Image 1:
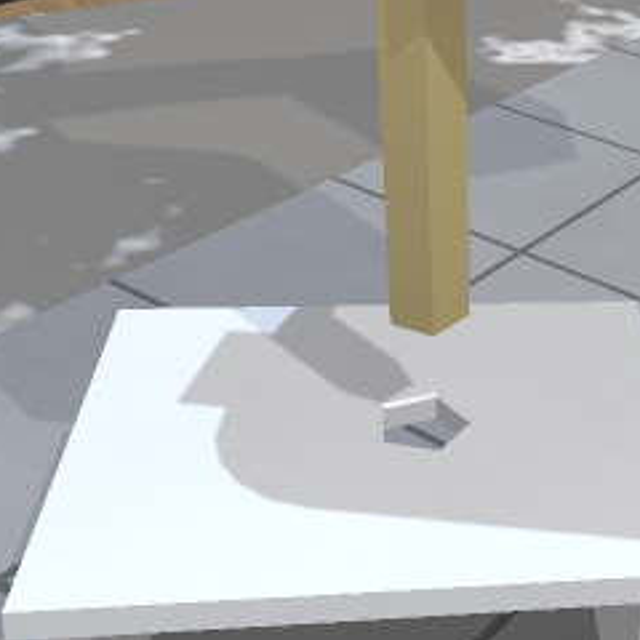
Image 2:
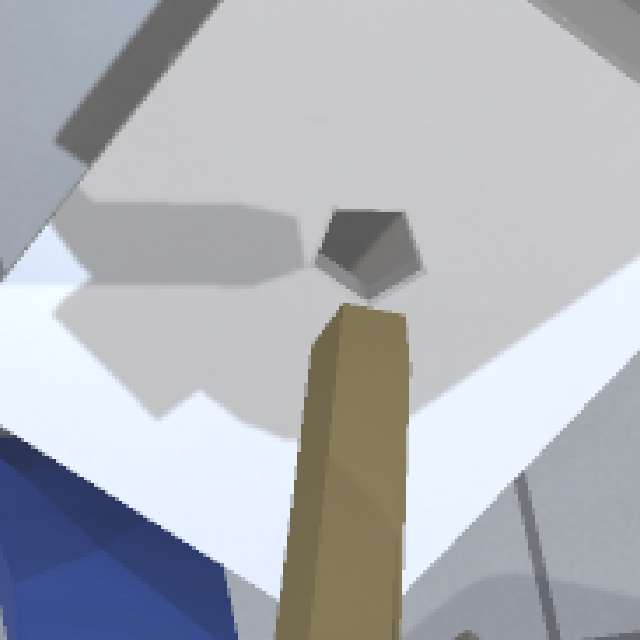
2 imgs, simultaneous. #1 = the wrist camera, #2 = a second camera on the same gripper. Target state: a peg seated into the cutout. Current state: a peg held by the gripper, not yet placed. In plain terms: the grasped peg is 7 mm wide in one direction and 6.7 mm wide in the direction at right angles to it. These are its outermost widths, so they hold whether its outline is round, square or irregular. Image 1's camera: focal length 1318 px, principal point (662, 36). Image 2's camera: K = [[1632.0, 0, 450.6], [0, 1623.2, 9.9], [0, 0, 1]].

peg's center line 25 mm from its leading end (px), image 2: (343, 618)
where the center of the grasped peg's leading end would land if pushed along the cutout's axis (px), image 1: (425, 425)
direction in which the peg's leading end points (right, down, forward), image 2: [0.00, -0.43, 0.90]
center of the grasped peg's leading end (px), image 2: (364, 341)

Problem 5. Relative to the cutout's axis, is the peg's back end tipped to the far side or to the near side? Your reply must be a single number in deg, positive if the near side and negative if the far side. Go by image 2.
-5

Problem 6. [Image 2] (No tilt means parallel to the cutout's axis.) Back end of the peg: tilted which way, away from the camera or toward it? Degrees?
Away from the camera, 5°
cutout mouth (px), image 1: (422, 421)
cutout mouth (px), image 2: (367, 254)

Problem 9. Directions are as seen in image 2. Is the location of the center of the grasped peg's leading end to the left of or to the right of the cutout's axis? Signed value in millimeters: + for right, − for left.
1

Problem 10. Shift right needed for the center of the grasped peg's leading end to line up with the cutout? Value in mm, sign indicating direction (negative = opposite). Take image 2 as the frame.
-1
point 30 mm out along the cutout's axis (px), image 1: (432, 124)
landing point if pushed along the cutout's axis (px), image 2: (376, 257)

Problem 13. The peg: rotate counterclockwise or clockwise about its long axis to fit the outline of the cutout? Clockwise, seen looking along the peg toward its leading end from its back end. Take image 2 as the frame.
counterclockwise

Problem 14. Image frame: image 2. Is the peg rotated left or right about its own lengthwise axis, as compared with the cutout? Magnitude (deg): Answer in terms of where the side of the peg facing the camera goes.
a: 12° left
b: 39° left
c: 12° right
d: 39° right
c
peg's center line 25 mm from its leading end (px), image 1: (421, 60)

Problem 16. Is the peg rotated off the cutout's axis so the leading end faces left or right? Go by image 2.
left

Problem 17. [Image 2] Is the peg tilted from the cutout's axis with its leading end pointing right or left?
left
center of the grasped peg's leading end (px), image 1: (429, 313)
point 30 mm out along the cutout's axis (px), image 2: (331, 503)

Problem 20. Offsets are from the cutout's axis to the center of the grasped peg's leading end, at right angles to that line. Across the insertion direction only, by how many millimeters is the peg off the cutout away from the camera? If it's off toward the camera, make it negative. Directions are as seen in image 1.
-1 mm

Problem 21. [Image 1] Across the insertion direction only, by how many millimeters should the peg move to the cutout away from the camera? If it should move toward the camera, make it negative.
+1 mm
